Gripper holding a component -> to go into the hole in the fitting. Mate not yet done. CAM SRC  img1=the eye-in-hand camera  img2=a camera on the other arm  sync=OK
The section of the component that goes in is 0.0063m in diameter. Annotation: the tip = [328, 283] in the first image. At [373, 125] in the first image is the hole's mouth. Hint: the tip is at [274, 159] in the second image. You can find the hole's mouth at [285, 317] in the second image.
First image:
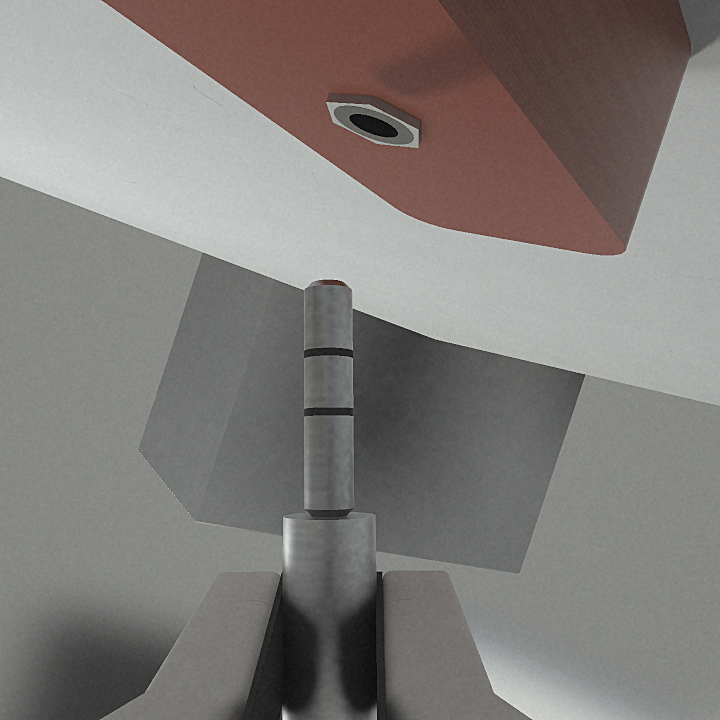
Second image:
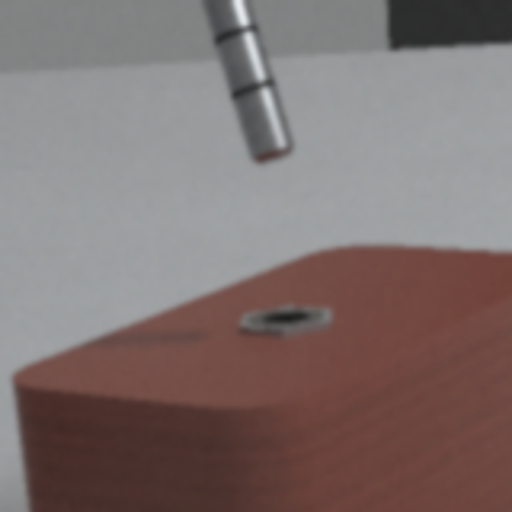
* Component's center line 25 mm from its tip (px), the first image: [329, 475]
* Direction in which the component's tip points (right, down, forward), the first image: [-0.01, -0.99, 0.12]
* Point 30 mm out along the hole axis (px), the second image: [270, 96]
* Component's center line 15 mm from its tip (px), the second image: [240, 50]
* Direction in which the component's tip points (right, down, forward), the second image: [0.31, 0.94, 0.15]
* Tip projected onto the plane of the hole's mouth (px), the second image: [286, 316]
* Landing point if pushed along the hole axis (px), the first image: [379, 128]
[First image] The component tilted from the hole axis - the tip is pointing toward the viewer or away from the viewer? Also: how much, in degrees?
9° away
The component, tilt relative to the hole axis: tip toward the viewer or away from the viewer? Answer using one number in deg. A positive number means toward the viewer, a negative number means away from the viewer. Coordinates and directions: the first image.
-9
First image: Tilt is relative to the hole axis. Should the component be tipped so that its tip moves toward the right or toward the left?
Its tip should move toward the right.
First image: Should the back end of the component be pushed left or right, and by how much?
Left, 18°
